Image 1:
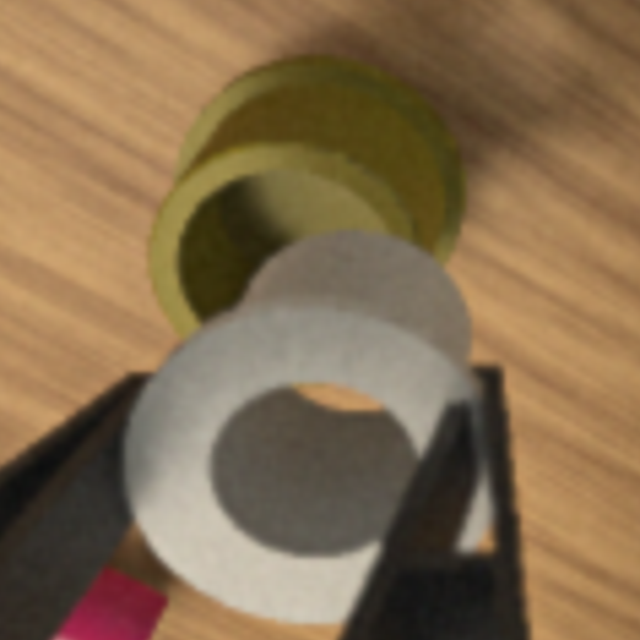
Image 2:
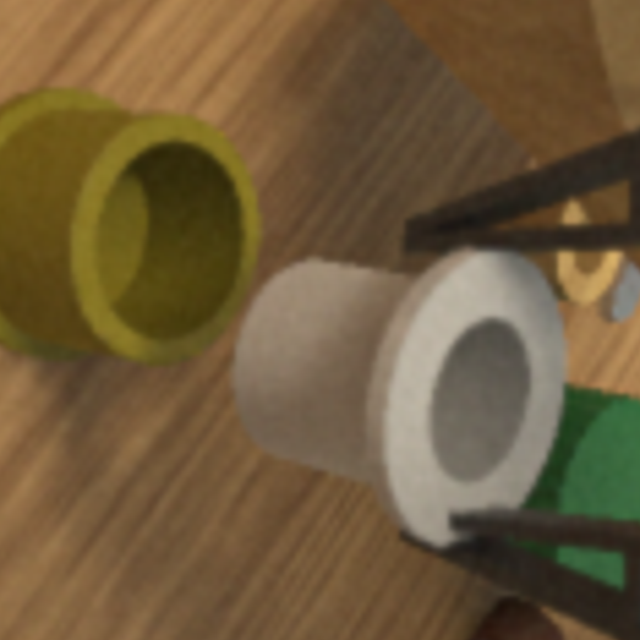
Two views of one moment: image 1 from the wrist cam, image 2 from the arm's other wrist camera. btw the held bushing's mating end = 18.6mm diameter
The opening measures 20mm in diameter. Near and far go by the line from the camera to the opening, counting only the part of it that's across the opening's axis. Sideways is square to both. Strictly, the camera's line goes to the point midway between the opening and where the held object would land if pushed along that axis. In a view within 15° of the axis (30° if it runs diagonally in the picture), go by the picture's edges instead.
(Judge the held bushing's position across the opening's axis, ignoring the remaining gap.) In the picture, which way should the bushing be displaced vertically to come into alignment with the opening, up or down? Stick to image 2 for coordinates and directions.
Up
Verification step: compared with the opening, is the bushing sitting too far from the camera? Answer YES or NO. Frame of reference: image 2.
YES
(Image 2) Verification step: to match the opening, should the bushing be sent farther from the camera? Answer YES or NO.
NO
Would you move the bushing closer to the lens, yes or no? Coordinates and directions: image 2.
Yes
